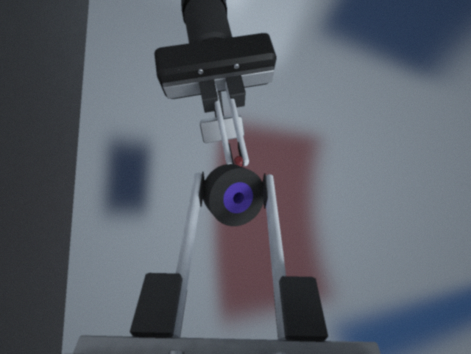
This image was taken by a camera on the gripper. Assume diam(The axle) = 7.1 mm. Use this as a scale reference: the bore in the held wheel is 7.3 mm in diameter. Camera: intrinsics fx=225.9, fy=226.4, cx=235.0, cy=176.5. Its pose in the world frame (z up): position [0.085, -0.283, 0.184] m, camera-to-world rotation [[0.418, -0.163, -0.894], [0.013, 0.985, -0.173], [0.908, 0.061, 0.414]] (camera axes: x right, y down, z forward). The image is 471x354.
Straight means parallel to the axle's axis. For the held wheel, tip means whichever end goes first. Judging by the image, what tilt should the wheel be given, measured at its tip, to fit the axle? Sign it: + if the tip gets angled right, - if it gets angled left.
22°

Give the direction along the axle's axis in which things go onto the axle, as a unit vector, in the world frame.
[-0.91, 0.00, 0.41]

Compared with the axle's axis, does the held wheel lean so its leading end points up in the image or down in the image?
Up

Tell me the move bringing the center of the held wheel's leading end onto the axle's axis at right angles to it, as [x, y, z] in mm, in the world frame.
[3.3, -26.7, 7.3]

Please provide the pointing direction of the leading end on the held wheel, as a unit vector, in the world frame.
[-0.93, -0.36, 0.02]

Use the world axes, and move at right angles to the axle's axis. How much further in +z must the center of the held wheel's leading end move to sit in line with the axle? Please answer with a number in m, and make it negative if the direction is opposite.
0.0073

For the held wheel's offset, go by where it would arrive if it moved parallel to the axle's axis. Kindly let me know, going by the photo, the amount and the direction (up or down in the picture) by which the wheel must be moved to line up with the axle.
Up, 26.8 mm

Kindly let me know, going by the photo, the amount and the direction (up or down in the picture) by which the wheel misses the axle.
Down, 26.8 mm

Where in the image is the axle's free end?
(238, 159)

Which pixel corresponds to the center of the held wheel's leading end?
(228, 190)

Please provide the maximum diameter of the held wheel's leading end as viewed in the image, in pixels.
54 px

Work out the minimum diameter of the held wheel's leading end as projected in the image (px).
48 px

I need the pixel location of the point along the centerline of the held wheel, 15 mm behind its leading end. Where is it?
(236, 196)

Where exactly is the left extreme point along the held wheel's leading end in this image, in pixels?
(201, 193)

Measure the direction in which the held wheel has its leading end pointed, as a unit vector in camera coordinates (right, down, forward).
[-0.38, -0.20, 0.90]

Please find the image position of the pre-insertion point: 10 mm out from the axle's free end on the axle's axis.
(238, 156)

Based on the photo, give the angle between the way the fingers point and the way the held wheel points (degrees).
41°

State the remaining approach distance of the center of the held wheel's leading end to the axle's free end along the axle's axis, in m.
Unclear when looking along the axis: probably 0.0140 to 0.0330 m. A side view would settle it.

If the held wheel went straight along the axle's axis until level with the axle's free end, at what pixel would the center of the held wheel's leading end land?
(228, 193)

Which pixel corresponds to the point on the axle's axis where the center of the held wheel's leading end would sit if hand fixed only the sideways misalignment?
(239, 152)
